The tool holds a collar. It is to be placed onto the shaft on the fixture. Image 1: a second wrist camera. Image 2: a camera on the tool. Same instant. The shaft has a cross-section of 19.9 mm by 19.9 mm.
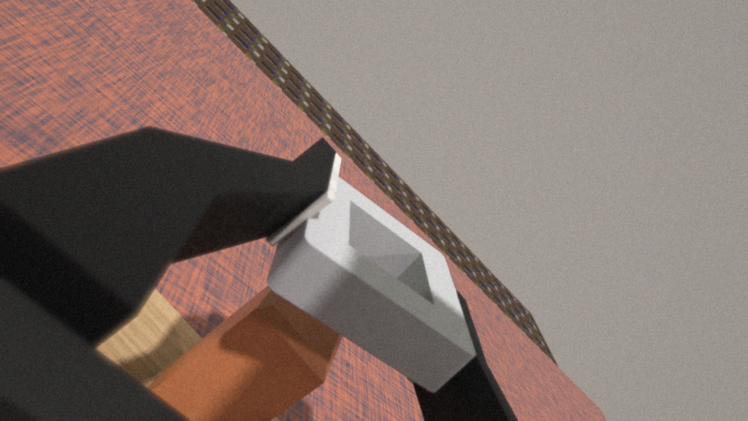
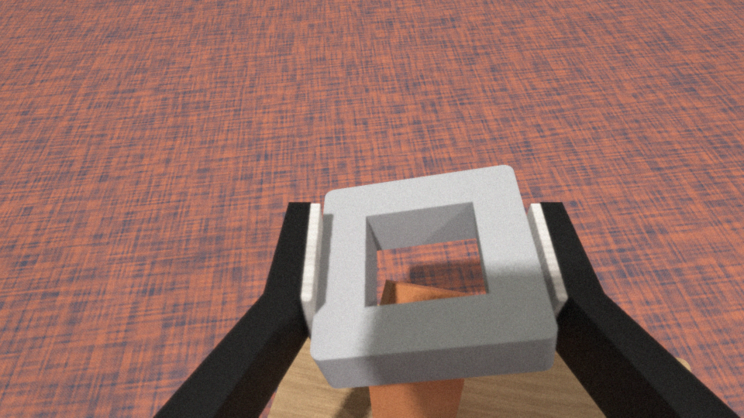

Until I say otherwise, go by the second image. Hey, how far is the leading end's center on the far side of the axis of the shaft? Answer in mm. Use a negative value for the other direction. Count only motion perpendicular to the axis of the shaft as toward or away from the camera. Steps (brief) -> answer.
The second image: leading end at [429, 285], shaft at [422, 321]
The first image: leading end at [355, 285], shaft at [311, 316]
Let g be the gap along the axis, d the offset away from the second image's camera, and s the offset to the right in the second image
s ≈ 0.9 mm
In the second image it looks 6.8 mm out along the axis: 0.48 g + 0.88 d - 0.01 s = 6.8
In the first image it looks 10.9 mm out along the axis: 0.88 g + 0.46 d + 0.15 s = 10.9
Solving: g = 11.5 mm, d = 1.5 mm
So: +1.5

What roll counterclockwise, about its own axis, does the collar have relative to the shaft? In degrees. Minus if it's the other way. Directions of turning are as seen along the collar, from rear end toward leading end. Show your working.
Across its leading end, its midline runs from [333, 296] to [531, 274]
Matched to the shaft, that would run from [337, 278] to [533, 294]
So it's rolled about 13° counterclockwise
So: +13

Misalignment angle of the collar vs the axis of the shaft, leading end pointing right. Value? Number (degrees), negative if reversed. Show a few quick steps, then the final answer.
Leading end at [429, 285]
10 mm back along its center line: [422, 254]
If it were straight, that would be at [431, 255]
The difference has a component of 9.2 px left
At about 5.65 px/mm, that's 9.2 / 5.65 = 1.6 mm
Its rear end leans asin(1.6 / 10) = 9° that way, so its leading end points right
So: +9

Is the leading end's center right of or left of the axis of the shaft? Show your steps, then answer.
Leading end at [429, 285], shaft at [422, 321]
Gap along the axis ≈ 11.6 mm
Pushed straight on, it lands at [427, 316]
Its miss has a component of 4.4 px right
Scale that way ≈ 4.81 px/mm
Offset = 4.4 / 4.81 = 0.9 mm
So: right

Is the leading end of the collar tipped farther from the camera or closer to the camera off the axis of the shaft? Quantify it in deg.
1° closer

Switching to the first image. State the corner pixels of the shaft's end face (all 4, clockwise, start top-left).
[297, 274], [343, 326], [327, 364], [273, 305]

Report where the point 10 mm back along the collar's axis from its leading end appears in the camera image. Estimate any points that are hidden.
[386, 252]

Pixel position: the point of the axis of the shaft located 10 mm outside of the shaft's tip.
[346, 290]

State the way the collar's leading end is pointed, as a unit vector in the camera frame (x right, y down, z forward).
[-0.64, 0.71, 0.29]

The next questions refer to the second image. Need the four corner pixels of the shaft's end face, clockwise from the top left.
[392, 283], [465, 295], [456, 364], [377, 348]

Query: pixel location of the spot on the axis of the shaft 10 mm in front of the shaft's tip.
[424, 295]

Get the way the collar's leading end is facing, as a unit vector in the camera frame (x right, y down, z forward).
[0.20, 0.67, 0.71]

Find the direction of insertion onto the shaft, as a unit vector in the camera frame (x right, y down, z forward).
[0.05, 0.66, 0.75]

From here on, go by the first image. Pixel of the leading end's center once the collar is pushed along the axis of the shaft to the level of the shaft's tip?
[315, 316]
